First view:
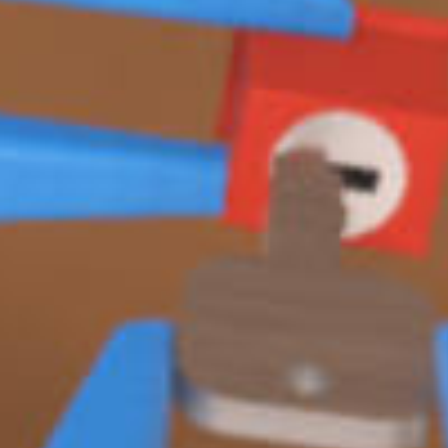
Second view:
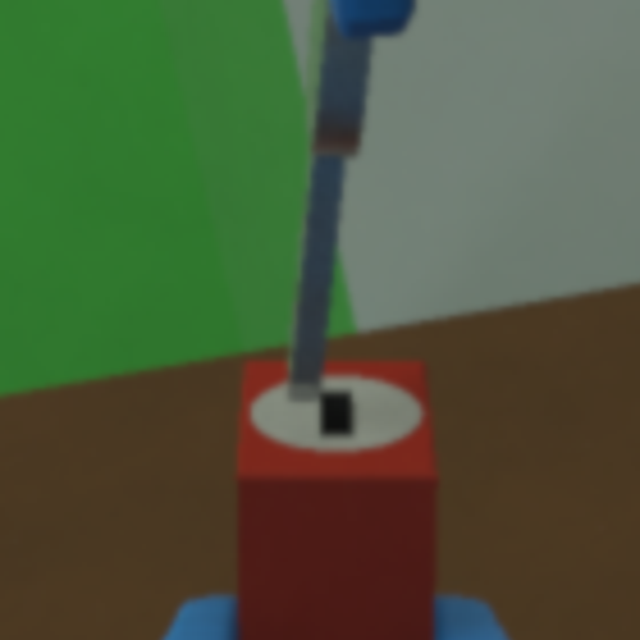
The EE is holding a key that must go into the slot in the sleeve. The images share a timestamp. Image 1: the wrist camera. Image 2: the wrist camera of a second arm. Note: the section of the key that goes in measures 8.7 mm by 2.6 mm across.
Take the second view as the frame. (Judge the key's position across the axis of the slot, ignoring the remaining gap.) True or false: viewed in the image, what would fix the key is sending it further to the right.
True
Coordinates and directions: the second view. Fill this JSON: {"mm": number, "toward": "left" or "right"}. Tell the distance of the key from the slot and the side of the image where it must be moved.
{"mm": 3, "toward": "right"}
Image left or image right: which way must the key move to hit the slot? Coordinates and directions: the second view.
Image right
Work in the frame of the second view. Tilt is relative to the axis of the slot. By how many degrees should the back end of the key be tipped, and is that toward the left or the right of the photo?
6°, toward the left.
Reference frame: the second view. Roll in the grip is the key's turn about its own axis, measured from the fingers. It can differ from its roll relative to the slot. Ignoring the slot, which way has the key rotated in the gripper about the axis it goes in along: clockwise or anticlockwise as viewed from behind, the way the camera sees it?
clockwise
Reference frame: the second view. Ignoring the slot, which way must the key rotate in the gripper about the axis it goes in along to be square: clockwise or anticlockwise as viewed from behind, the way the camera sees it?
anticlockwise
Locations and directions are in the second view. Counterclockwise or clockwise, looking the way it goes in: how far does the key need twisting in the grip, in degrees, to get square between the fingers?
counterclockwise, 8 degrees
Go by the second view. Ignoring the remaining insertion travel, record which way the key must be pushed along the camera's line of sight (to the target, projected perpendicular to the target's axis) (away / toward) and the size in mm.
Away, 3 mm
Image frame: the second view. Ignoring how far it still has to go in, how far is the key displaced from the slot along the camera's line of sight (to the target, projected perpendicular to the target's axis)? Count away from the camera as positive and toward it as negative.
-3 mm
